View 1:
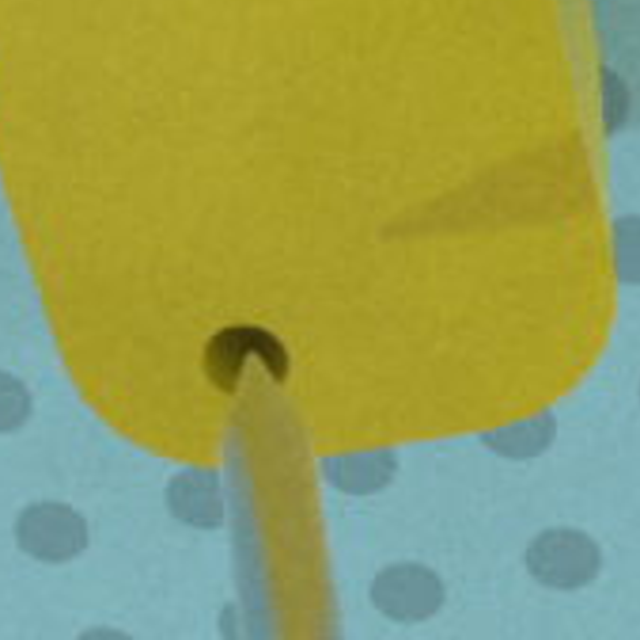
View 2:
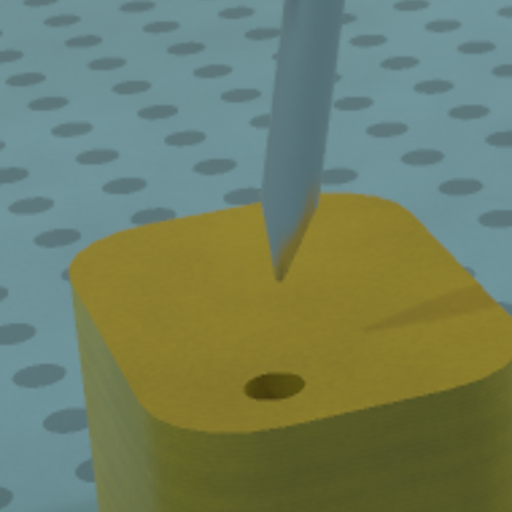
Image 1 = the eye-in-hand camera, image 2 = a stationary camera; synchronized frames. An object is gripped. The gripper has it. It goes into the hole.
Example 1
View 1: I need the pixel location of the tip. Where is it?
[252, 358]
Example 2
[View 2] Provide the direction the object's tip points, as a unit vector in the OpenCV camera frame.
[-0.16, 0.94, 0.31]
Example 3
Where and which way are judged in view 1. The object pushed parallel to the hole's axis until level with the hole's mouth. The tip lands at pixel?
[265, 282]
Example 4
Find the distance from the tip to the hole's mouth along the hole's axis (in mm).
8.6
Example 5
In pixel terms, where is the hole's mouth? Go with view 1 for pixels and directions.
[245, 362]
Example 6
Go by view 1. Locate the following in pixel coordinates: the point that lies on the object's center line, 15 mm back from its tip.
[274, 514]
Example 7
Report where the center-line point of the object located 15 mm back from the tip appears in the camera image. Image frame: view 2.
[296, 142]
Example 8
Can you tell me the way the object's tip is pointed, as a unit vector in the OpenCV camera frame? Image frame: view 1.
[-0.14, -0.36, 0.92]
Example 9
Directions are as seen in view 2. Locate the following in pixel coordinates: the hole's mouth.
[274, 386]
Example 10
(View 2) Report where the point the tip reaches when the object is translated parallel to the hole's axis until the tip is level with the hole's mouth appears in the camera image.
[286, 356]
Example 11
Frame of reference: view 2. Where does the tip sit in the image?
[279, 279]
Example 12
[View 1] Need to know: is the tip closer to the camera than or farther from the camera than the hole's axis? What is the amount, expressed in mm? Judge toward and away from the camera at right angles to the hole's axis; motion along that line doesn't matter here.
6.7 mm closer
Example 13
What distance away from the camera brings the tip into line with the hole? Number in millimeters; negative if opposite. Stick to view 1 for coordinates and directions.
6.7
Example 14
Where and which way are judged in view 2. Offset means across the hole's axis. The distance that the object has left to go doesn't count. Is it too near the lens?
No
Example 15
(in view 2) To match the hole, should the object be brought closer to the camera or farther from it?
Closer
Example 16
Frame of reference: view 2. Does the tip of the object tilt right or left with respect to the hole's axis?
left
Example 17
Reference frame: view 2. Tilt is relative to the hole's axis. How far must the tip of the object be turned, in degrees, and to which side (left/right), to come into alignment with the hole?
11 degrees, right
